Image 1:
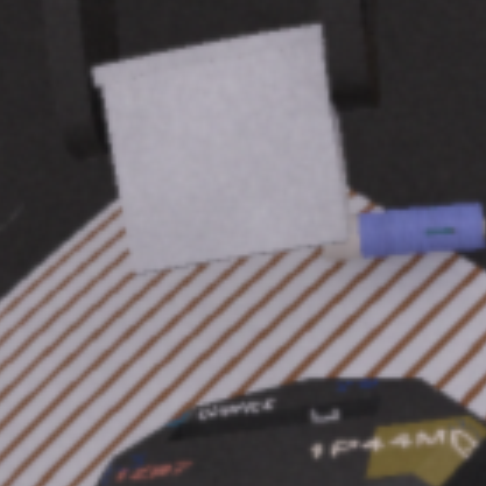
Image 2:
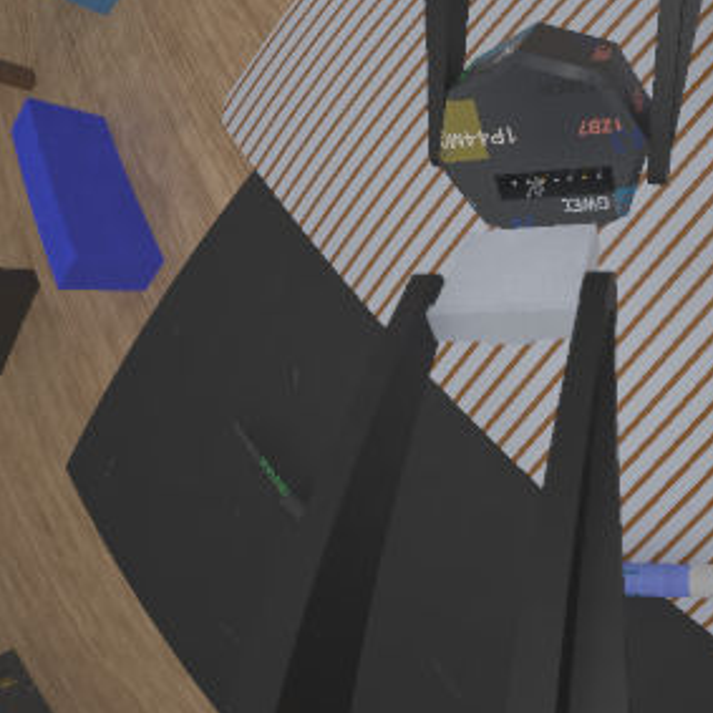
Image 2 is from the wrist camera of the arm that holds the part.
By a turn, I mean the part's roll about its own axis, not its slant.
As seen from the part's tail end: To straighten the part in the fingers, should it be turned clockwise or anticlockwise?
Clockwise

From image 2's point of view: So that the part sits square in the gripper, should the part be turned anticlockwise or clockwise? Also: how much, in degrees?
3° clockwise

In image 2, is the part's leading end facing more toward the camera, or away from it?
Away
